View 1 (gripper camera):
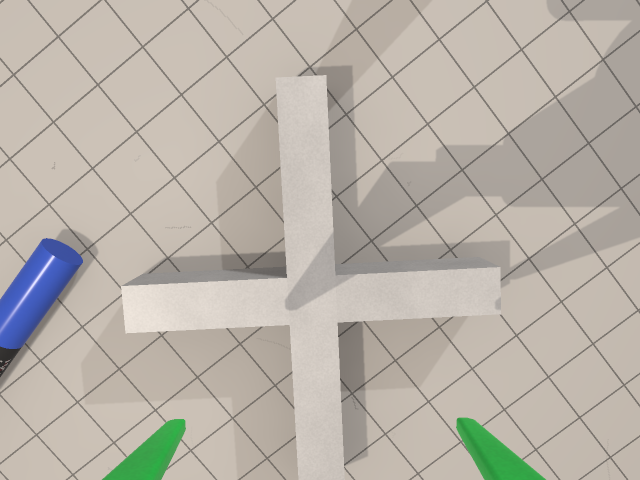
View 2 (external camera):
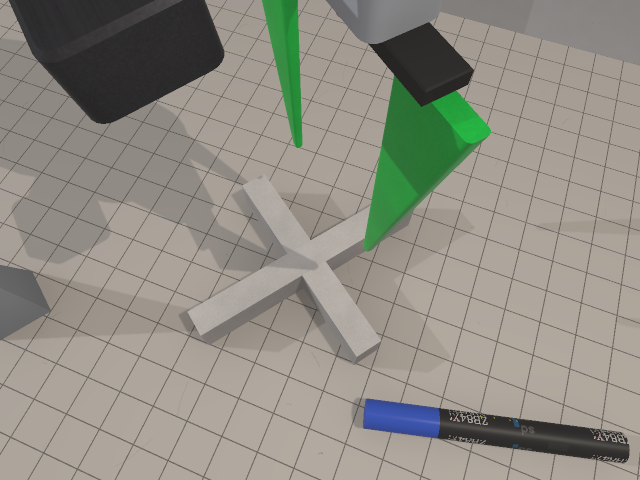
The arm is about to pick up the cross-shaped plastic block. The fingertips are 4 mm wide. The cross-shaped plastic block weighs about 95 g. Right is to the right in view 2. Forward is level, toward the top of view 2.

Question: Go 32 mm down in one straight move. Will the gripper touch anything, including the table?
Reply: No.
